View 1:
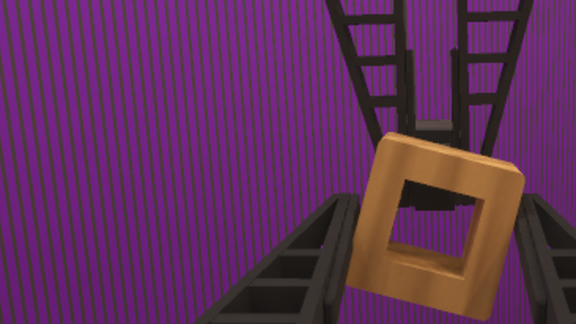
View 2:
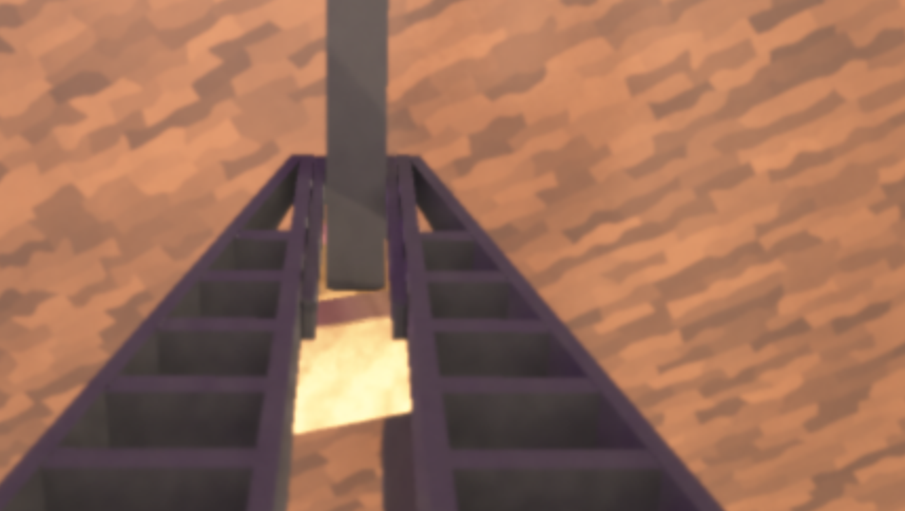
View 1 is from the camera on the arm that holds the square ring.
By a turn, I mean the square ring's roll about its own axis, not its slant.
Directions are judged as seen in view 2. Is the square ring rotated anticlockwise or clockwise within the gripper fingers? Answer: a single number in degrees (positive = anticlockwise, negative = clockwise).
14.3
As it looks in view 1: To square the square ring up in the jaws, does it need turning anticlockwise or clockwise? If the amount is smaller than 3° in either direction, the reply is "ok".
anticlockwise
